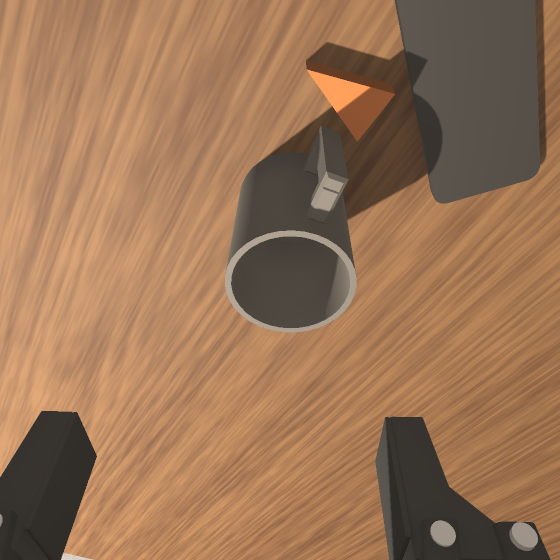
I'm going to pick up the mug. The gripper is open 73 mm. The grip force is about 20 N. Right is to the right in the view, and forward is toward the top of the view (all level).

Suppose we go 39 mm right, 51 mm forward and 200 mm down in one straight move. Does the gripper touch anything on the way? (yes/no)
no
